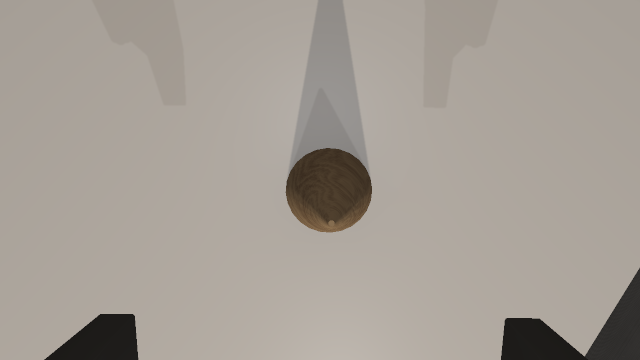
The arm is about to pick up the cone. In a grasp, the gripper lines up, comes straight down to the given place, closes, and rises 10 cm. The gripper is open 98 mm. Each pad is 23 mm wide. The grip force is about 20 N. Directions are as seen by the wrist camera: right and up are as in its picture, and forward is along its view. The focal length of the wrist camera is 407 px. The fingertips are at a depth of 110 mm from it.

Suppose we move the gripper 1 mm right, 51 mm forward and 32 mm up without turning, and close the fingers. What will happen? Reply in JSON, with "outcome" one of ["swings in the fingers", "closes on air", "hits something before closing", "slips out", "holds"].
{"outcome": "holds"}
